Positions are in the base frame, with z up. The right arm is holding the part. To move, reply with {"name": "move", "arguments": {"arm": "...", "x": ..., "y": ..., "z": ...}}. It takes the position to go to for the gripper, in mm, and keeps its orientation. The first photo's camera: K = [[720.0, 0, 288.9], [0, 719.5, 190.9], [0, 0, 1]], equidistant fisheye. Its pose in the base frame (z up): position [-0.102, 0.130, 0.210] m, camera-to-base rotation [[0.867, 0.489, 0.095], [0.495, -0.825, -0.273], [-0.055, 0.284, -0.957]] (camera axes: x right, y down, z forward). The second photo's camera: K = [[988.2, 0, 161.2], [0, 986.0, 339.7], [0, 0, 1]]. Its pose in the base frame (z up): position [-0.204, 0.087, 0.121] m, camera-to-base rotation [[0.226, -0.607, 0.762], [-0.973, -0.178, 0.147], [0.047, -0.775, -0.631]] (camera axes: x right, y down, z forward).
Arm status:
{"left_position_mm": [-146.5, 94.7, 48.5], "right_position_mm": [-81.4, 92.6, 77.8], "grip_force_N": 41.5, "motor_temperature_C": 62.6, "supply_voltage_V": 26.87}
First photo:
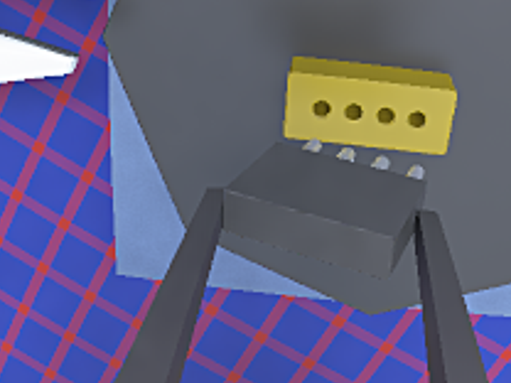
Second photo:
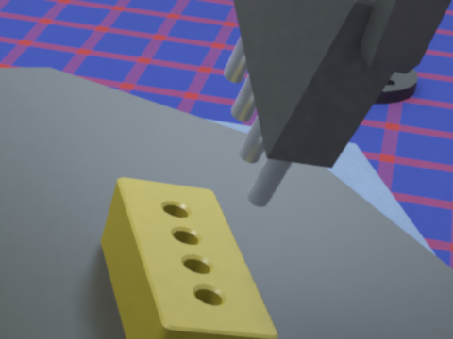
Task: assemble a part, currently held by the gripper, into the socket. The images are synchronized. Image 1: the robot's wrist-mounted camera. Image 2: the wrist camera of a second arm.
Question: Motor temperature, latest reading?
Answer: 62.6 C

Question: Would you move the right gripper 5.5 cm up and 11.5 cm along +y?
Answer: {"name": "move", "arguments": {"arm": "right", "x": -81.4, "y": 207.6, "z": 132.8}}
